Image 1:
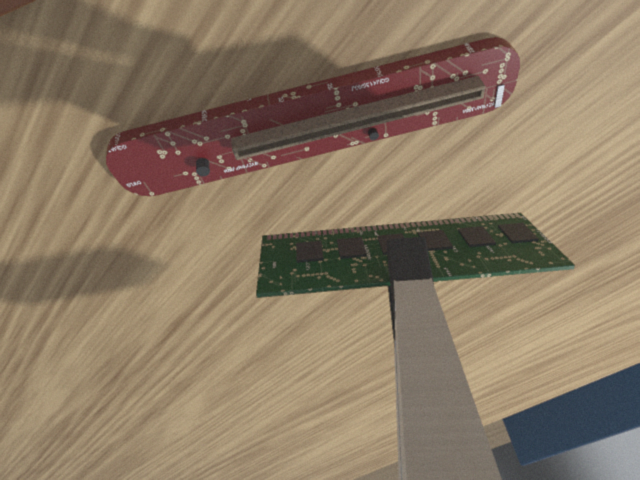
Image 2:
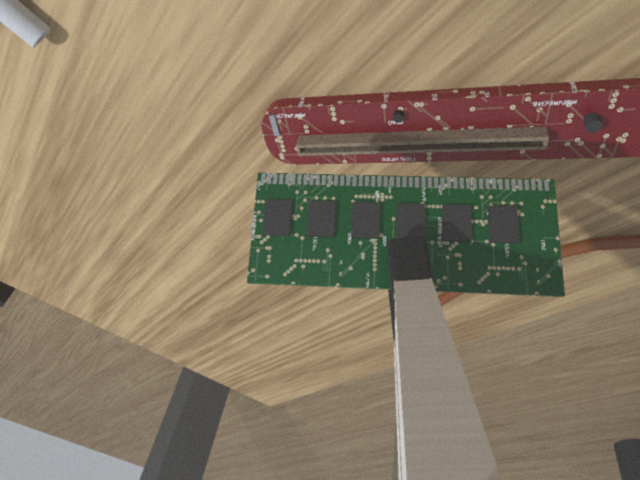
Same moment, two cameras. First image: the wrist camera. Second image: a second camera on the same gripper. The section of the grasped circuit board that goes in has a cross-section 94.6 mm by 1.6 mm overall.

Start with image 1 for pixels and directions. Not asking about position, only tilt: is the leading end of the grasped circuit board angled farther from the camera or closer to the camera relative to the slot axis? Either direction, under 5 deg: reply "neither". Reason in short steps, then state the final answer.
If it were straight, the grasped circuit board would be seen about 54° from end-on
It's seen about 29° from end-on
Its back end leans 54 - 29 = 25° closer to the camera, so its leading end points farther from the camera
Answer: Farther
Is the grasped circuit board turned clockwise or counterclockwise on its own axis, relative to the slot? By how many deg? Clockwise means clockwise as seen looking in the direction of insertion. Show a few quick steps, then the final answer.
Across its leading end, its midline runs from (269, 236) to (513, 214)
Matched to the slot, that would run from (272, 252) to (514, 198)
So it's rolled about 8° clockwise
Answer: Clockwise, 8 deg
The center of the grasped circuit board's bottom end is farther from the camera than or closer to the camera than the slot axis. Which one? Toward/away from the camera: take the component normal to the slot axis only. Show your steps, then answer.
Image 1: leading end at (391, 225), slot at (358, 124)
Image 2: leading end at (402, 176), slot at (414, 147)
Let g be the gap along the axis, d the offset away from image 1's camera, and s the offset to the right in image 1
s ≈ -0.7 mm
In image 1 it looks 38.0 mm out along the axis: 0.65 g + 0.76 d = 38.0
In image 2 it looks 9.3 mm out along the axis: 0.61 g - 0.77 d + 0.18 s = 9.3
Solving: g = 37.8 mm, d = 17.7 mm
Answer: Farther
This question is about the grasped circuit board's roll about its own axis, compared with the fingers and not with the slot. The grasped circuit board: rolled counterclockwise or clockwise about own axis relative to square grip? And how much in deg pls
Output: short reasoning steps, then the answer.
Across its leading end, its midline runs from (269, 236) to (513, 214)
Square in the fingers, that would run from (270, 244) to (514, 206)
So it's rolled about 4° clockwise
Answer: Clockwise, 4 deg
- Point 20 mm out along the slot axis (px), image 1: (370, 159)
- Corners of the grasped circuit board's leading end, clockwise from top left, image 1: (268, 234), (513, 212), (513, 216), (269, 238)
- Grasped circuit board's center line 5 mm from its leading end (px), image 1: (394, 231)
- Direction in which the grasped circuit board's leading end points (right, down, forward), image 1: [-0.06, -0.49, 0.87]
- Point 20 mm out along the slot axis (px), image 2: (412, 180)
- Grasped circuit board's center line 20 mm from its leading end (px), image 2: (401, 235)
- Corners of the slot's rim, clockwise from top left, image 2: (302, 148), (540, 141), (539, 146), (303, 153)
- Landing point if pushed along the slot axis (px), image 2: (408, 110)
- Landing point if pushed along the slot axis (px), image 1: (367, 155)
